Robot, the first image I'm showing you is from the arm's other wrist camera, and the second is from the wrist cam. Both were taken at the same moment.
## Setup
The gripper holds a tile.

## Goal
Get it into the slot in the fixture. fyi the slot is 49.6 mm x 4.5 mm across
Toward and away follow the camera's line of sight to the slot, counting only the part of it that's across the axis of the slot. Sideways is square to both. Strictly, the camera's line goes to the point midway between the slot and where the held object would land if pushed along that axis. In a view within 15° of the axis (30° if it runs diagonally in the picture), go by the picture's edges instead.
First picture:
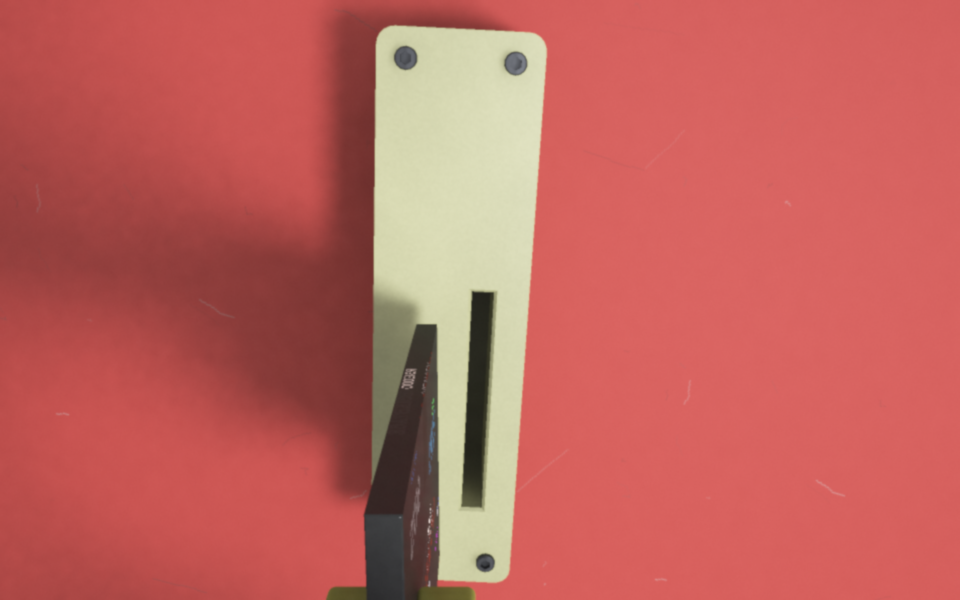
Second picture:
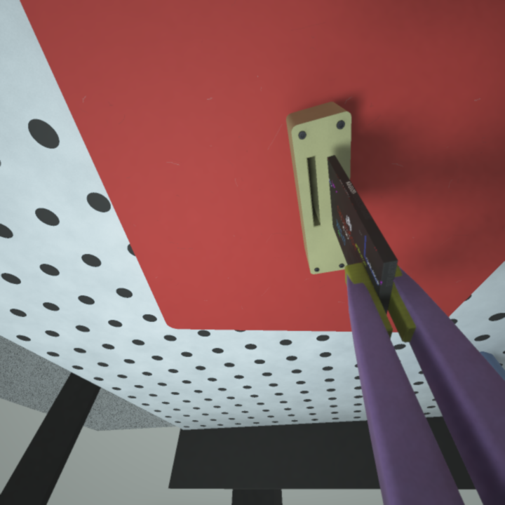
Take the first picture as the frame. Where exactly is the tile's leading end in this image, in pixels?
(428, 443)
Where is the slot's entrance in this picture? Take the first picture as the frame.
(476, 405)
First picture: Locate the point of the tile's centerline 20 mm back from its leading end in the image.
(422, 489)
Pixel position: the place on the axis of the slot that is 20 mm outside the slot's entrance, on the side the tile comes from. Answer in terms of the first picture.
(476, 452)
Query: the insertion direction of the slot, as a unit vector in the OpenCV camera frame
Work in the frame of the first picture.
[0.01, -0.30, 0.95]
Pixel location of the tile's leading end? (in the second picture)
(333, 195)
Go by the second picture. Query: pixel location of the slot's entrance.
(314, 195)
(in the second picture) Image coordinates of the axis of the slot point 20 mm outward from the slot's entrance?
(321, 211)
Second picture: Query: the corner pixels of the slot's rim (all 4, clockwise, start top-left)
(307, 158), (315, 156), (320, 225), (314, 226)
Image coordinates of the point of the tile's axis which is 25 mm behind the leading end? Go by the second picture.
(345, 221)
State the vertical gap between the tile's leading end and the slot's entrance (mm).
11
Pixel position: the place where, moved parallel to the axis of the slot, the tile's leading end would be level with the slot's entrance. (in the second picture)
(329, 187)
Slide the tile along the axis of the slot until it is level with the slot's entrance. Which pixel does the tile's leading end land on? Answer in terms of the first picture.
(431, 418)
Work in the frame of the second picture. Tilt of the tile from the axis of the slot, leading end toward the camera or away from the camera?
toward
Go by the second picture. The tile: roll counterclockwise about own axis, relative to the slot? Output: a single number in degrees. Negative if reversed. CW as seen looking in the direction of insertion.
3
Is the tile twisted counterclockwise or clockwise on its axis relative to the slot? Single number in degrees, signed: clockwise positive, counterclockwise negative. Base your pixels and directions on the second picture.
-3
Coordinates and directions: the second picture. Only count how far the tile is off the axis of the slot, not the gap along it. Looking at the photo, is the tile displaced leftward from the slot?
No
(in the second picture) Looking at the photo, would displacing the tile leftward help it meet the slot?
Yes
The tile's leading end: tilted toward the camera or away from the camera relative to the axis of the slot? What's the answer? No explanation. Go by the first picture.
away
